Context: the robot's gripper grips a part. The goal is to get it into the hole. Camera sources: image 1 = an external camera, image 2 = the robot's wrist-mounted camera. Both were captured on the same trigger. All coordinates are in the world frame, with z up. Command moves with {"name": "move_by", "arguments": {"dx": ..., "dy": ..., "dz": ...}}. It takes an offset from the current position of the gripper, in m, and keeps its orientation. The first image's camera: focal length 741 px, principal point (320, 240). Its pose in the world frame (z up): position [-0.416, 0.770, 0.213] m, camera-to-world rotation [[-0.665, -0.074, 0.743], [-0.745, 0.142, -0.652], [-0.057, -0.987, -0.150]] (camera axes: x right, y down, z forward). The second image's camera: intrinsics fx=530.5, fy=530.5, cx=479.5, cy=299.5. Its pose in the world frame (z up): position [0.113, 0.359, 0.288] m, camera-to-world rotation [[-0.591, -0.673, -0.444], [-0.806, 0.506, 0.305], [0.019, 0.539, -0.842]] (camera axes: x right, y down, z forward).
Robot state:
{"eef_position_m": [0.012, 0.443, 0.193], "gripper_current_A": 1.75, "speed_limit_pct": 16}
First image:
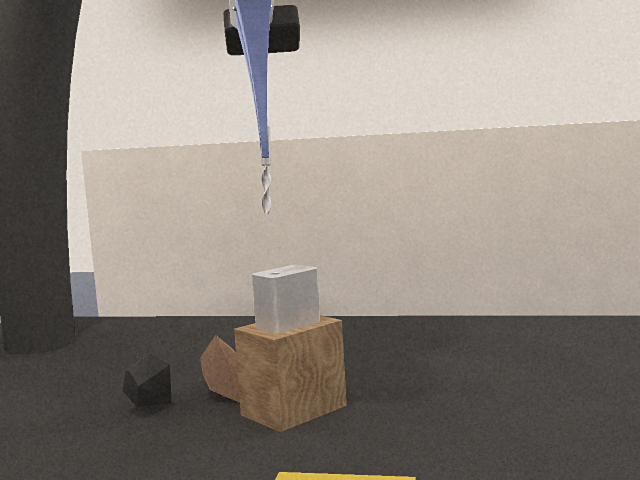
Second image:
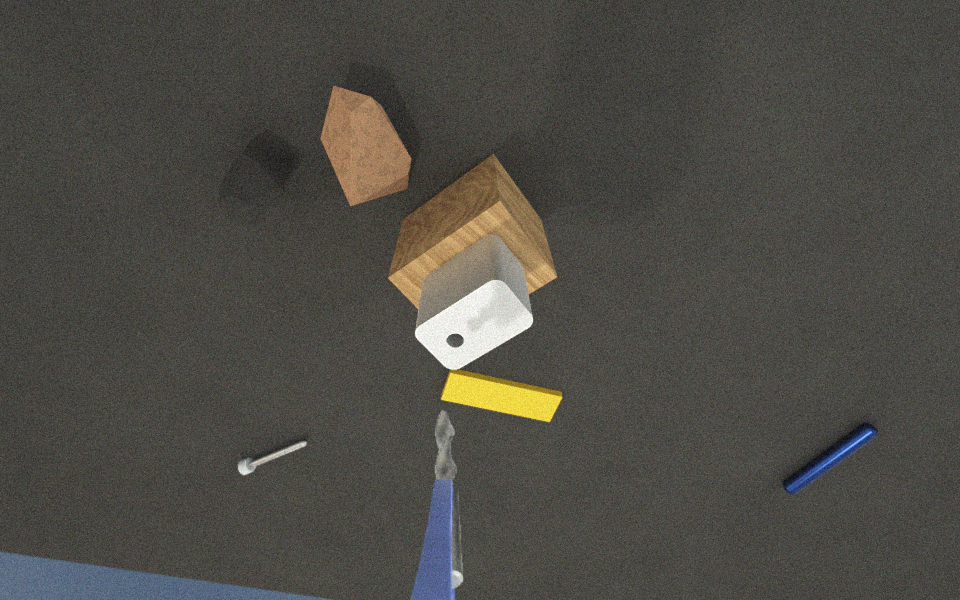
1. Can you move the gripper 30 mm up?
{"name": "move_by", "arguments": {"dx": 0.000, "dy": 0.000, "dz": 0.030}}
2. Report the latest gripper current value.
1.75 A
